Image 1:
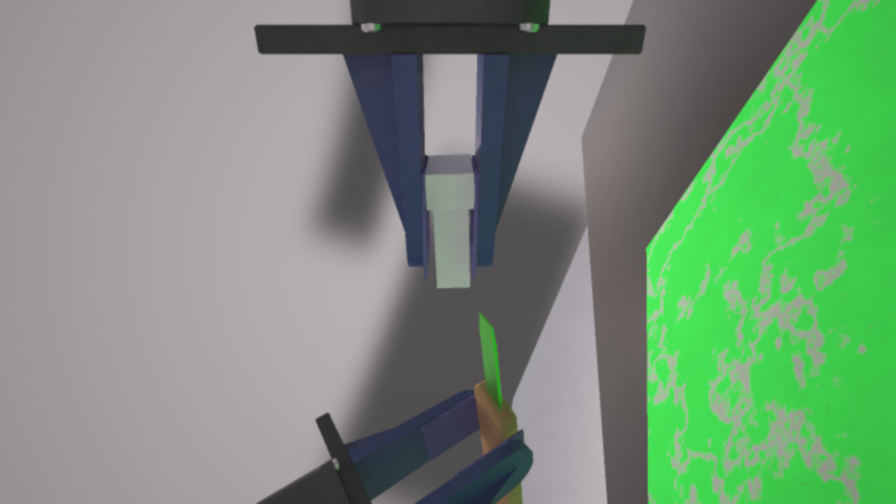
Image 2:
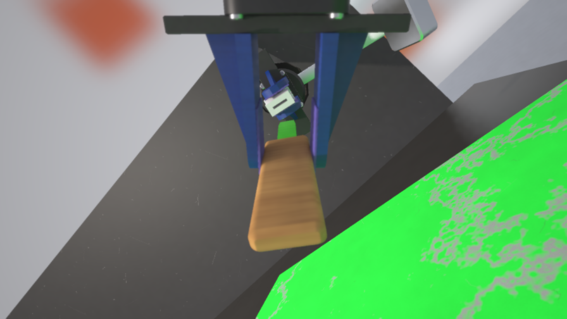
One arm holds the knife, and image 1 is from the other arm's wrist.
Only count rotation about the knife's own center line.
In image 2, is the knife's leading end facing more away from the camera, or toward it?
away
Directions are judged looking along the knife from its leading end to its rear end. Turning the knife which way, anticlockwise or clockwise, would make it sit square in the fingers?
anticlockwise
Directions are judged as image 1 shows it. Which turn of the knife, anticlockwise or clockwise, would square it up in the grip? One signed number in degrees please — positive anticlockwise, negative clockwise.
10
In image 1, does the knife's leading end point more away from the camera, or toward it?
toward
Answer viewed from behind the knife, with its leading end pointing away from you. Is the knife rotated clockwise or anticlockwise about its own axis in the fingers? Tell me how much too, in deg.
10° anticlockwise
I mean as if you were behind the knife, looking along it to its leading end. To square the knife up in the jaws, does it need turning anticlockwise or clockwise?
clockwise
